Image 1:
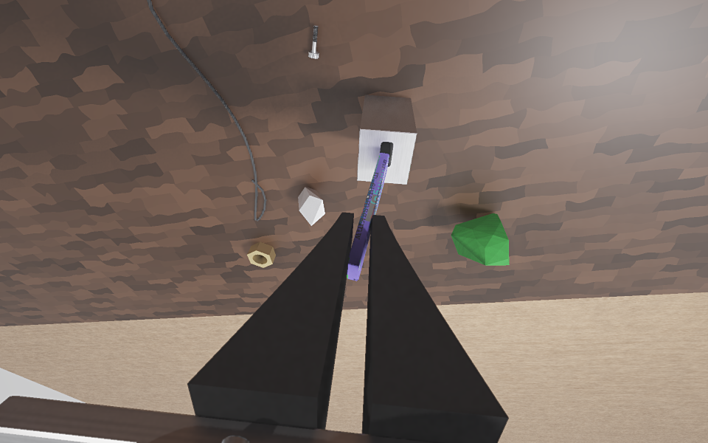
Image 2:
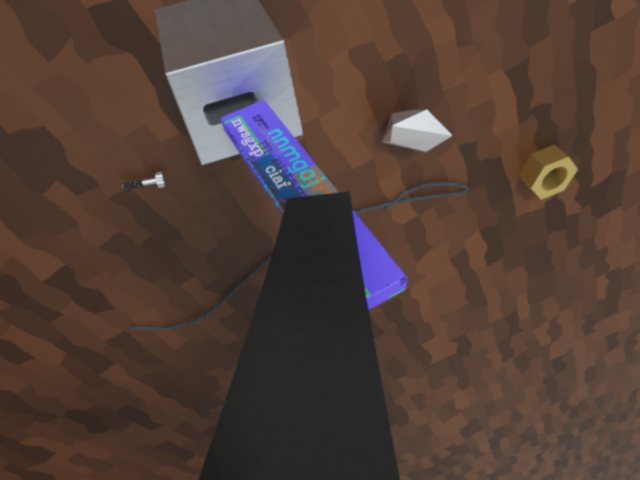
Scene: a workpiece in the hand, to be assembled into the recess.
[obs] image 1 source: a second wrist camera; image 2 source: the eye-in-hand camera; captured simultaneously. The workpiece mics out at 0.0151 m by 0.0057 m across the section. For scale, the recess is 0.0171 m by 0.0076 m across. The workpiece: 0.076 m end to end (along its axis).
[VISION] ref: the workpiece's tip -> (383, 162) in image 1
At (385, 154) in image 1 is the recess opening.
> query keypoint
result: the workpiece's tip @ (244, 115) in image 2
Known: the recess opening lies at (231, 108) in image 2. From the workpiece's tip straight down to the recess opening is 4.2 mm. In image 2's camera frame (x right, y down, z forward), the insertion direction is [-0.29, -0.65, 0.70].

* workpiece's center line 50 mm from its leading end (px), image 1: (365, 227)
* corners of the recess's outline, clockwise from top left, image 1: (381, 141), (394, 142), (390, 167), (378, 166)
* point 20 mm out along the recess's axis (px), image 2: (242, 141)
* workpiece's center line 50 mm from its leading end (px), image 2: (323, 222)
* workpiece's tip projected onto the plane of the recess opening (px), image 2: (242, 109)
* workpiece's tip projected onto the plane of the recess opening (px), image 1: (383, 159)
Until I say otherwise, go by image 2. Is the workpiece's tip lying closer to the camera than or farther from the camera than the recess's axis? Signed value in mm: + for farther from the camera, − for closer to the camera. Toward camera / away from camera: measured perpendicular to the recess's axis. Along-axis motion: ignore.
1.3
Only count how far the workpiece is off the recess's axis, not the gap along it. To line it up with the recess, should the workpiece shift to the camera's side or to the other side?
the camera's side
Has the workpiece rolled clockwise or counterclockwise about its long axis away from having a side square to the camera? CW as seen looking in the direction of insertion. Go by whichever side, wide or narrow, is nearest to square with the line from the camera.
clockwise
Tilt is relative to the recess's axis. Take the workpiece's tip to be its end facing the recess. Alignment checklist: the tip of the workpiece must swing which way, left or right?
right
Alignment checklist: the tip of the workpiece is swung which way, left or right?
left
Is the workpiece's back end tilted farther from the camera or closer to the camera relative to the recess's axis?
farther
